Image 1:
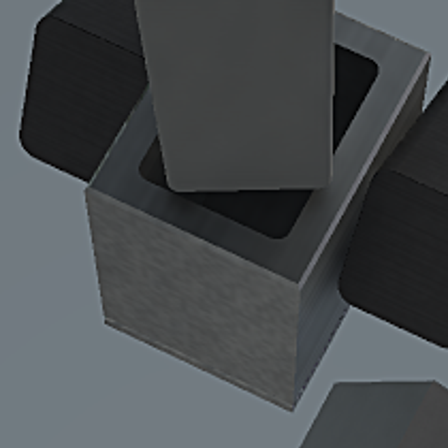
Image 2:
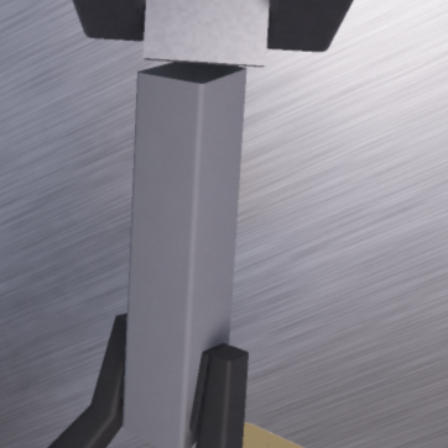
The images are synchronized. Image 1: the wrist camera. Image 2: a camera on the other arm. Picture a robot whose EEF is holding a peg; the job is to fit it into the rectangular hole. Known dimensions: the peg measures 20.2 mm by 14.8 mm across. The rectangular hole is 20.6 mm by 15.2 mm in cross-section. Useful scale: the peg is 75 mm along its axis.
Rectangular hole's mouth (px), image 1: (259, 119)
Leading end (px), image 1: (248, 85)
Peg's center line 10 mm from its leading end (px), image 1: (244, 30)
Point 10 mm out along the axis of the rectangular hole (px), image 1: (260, 57)
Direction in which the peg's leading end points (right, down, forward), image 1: [0.03, 0.19, 0.98]
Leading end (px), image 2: (194, 69)
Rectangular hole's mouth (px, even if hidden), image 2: (203, 57)
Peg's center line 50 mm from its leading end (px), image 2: (181, 301)
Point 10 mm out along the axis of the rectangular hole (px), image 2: (201, 106)
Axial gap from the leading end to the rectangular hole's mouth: 0.0025 m
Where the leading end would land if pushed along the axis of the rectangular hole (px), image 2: (194, 57)
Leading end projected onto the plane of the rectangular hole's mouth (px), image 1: (248, 101)
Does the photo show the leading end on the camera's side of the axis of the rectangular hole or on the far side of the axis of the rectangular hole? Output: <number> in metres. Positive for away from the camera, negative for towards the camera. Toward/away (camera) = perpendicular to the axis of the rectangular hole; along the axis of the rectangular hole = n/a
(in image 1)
0.0019
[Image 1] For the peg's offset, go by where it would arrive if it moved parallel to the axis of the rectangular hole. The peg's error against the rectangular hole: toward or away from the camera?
Away
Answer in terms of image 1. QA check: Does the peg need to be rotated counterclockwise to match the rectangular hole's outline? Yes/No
No
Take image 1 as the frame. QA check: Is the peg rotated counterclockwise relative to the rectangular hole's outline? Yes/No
Yes
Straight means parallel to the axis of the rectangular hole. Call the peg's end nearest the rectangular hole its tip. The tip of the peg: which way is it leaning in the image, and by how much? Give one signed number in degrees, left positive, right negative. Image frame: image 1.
-2°
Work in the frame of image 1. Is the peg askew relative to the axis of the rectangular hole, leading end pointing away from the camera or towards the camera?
Away
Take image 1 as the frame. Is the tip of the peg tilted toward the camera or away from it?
away
